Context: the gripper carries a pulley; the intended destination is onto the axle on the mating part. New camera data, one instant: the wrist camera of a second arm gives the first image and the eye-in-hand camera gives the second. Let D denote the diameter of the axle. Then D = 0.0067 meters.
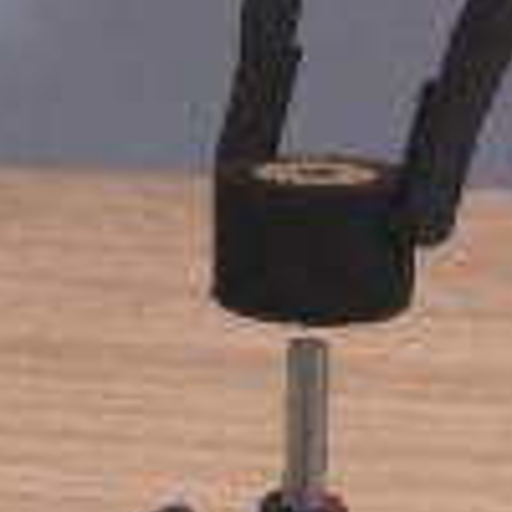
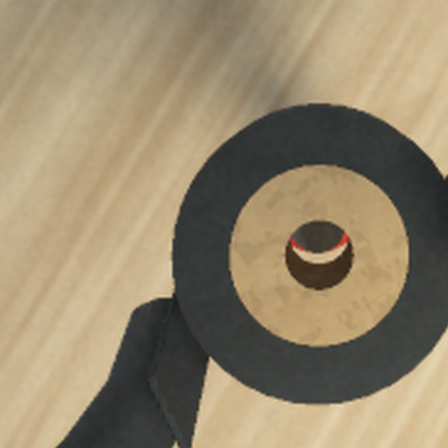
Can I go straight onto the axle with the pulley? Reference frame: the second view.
Yes. It's lined up and straight, so push it straight on.
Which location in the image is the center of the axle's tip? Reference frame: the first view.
[309, 343]
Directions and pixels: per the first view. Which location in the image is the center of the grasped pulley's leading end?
[310, 300]
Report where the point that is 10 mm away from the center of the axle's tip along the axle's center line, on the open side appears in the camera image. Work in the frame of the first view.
[311, 280]
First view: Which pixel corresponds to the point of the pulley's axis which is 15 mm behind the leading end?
[314, 203]
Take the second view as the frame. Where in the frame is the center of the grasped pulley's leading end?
[318, 232]
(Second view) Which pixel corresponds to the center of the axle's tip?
[317, 225]
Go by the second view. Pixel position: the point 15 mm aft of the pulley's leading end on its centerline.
[319, 249]
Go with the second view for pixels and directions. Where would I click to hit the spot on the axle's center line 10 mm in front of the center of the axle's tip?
[318, 235]
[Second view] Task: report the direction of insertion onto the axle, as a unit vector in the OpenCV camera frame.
[-0.03, 0.06, 1.00]
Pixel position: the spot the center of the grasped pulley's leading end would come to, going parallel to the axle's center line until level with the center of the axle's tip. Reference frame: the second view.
[318, 226]
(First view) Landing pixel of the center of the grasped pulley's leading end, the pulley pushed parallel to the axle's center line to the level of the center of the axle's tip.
[309, 343]
